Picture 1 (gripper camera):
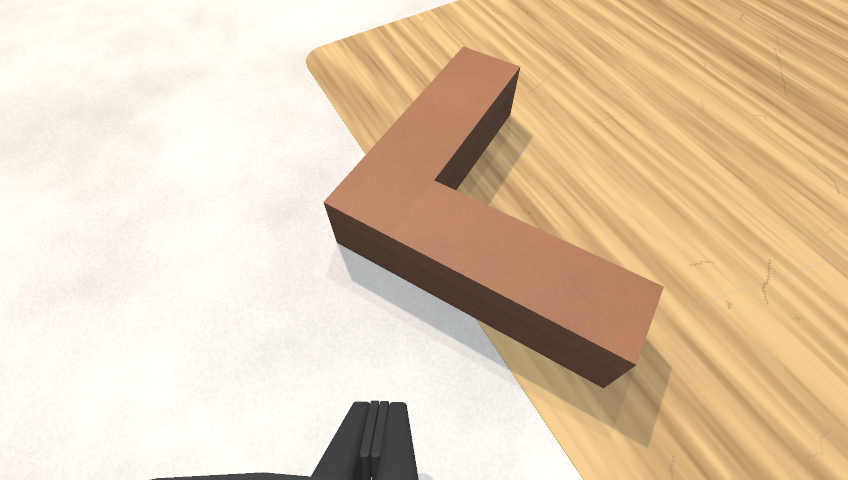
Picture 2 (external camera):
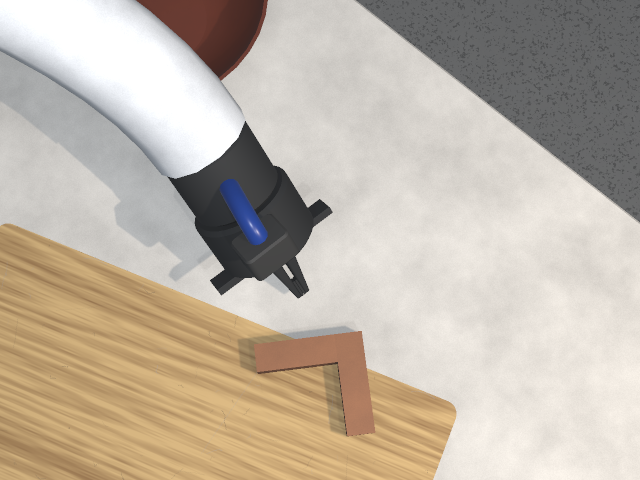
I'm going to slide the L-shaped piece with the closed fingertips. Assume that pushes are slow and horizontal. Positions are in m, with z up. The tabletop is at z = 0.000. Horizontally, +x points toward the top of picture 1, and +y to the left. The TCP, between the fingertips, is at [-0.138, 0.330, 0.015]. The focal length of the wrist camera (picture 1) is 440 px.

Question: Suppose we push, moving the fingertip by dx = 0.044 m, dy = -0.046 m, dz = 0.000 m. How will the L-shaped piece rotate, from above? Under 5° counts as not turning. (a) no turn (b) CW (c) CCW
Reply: c

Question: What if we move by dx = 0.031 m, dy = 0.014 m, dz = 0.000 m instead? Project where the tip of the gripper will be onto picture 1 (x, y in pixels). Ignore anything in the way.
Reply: [330, 278]

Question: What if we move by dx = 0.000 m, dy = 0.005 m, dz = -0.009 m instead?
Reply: [359, 420]
